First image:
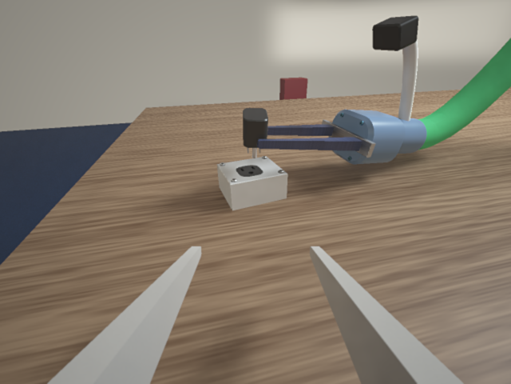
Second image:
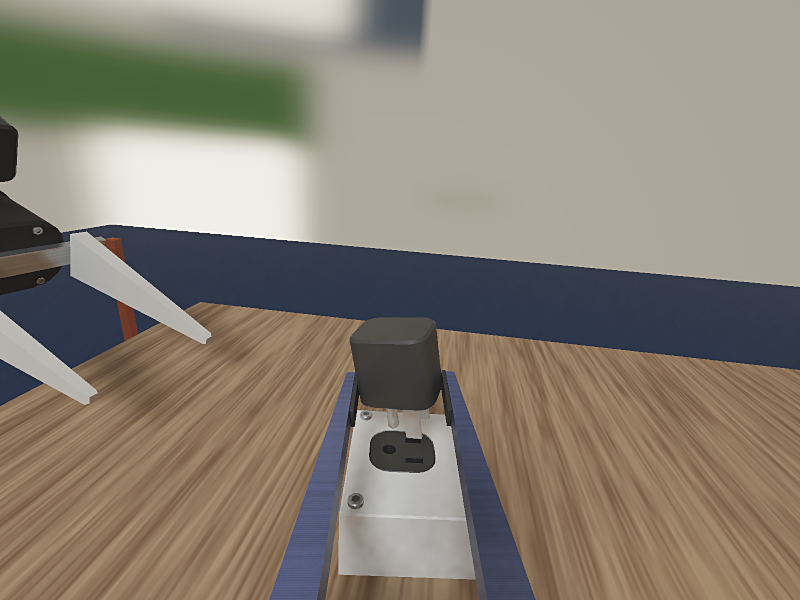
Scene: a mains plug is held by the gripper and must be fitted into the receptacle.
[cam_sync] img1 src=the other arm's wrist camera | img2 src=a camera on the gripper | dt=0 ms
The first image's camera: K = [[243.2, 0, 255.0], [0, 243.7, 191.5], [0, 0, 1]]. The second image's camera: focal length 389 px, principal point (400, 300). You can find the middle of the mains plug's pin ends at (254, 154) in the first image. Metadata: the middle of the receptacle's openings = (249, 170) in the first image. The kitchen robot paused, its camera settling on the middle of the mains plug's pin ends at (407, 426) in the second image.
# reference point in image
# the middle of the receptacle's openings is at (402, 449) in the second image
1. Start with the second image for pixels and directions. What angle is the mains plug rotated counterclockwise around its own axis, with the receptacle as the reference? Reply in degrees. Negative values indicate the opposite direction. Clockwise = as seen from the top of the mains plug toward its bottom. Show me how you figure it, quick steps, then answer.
Across its bottom, its midline runs from (388, 425) to (425, 428)
Matched to the receptacle, that would run from (387, 429) to (426, 424)
So it's rolled about 18° clockwise
=> -18
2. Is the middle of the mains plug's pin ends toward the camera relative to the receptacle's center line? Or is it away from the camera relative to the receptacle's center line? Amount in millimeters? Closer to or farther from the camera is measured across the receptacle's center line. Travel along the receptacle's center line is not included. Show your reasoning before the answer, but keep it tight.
The second image: bottom at (407, 426), receptacle at (402, 449)
The first image: bottom at (254, 154), receptacle at (249, 170)
Let g be the gap along the axis, d the offset away from the second image's camera, and s the offset to the right in the second image
s ≈ 1.2 mm
In the second image it looks 9.2 mm out along the axis: 0.76 g + 0.65 d = 9.2
In the first image it looks 5.8 mm across the axis (right is positive): -0.97 d - 0.26 s = 5.8
Solving: g = 17.5 mm, d = -6.3 mm
=> Toward, 6.3 mm
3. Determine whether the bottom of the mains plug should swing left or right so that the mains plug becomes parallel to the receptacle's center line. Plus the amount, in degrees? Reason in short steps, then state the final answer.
Bottom at (407, 426)
30 mm back along its center line: (397, 363)
If it were straight, that would be at (412, 363)
The difference has a component of 14.3 px left
At about 2.52 px/mm, that's 14.3 / 2.52 = 5.7 mm
Its top leans asin(5.7 / 30) = 11° that way, so its bottom points right
=> Left, 11°
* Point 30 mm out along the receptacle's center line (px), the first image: (248, 144)
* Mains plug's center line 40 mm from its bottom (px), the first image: (255, 118)
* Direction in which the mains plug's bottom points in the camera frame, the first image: [-0.03, 0.77, 0.64]
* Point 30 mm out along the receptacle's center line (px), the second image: (406, 392)
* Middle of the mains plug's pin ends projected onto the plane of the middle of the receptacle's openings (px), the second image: (404, 460)
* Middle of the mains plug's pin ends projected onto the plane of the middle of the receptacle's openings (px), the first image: (254, 169)
